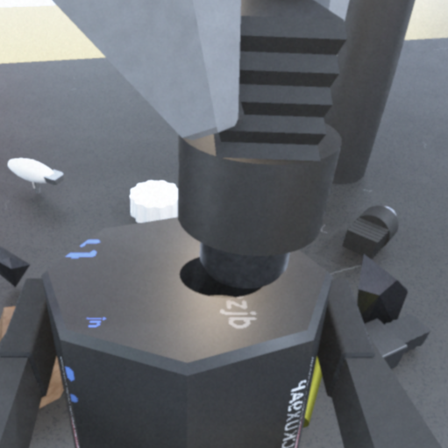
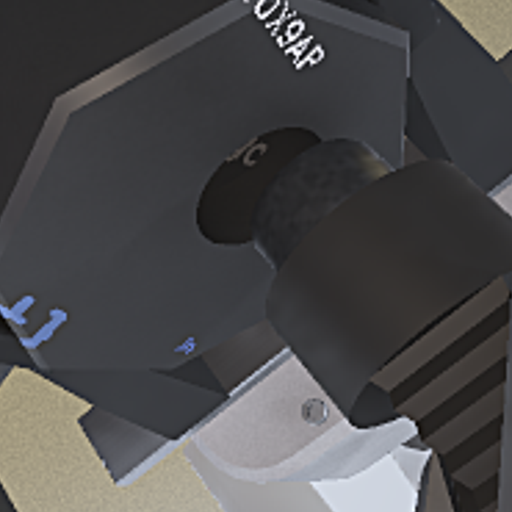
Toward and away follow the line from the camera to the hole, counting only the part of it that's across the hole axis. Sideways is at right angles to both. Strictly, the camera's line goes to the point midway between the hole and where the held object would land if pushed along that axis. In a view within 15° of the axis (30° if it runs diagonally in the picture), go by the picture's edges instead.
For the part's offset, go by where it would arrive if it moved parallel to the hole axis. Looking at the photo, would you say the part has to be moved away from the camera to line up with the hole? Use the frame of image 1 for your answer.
Yes

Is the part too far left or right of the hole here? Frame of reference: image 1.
right

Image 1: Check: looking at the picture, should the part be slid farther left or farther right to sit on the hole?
Farther left

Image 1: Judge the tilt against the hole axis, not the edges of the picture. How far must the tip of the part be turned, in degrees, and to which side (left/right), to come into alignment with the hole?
2 degrees, right

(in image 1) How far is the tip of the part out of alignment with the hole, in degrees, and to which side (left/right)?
2 degrees, left

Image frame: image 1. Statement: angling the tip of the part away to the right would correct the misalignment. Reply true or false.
true

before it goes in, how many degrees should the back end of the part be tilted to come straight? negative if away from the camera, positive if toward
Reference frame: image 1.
-6°

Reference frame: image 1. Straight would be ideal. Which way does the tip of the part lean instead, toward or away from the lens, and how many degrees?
Away from the lens, 6°

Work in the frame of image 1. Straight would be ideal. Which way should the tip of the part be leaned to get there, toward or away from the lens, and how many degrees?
Toward the lens, 6°
